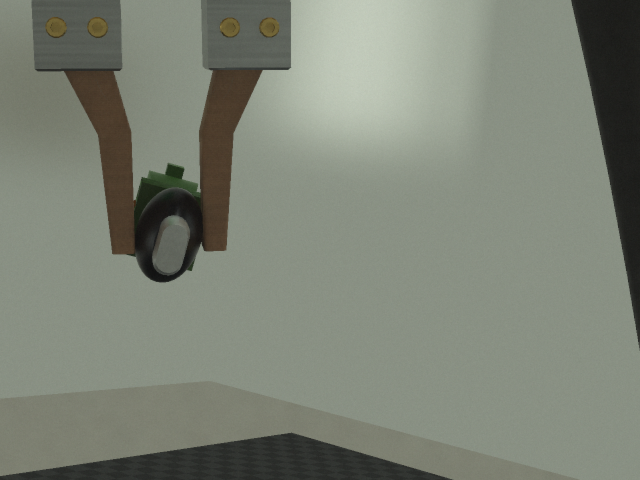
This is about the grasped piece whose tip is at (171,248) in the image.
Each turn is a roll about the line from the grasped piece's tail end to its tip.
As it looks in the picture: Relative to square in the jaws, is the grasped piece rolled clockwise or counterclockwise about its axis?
clockwise

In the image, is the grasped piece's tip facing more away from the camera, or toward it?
toward
